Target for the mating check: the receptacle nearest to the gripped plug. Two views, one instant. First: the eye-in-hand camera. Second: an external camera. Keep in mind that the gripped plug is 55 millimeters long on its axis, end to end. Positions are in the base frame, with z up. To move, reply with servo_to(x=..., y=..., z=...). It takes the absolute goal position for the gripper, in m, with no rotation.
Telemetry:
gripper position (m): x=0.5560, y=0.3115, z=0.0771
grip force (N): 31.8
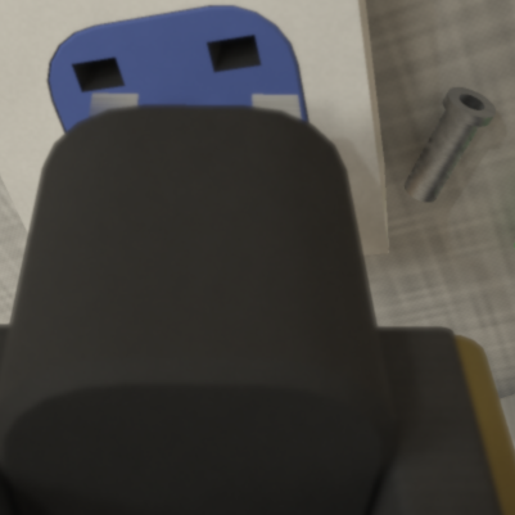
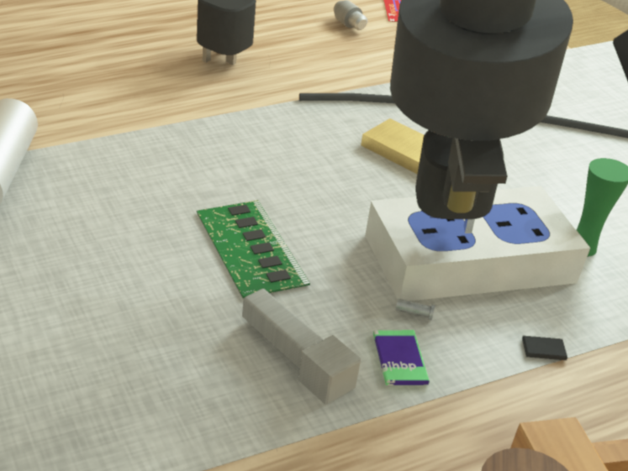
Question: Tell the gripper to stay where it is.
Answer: servo_to(x=0.5560, y=0.3115, z=0.0771)
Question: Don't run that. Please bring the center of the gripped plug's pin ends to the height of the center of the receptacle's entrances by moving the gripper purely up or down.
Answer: servo_to(x=0.5560, y=0.3115, z=0.0640)
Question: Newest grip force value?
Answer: 31.8 N
